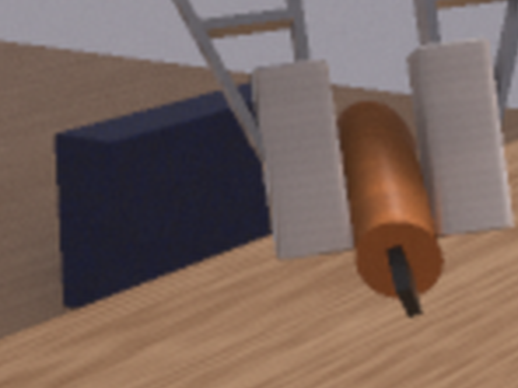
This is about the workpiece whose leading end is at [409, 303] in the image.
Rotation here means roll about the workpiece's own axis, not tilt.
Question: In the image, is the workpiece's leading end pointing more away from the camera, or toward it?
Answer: Toward
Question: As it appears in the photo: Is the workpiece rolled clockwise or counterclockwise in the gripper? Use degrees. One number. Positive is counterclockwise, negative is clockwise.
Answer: 15
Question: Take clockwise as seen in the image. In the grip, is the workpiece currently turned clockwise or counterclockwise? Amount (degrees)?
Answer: 15° counterclockwise
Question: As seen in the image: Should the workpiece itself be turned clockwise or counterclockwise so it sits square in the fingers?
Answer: Clockwise
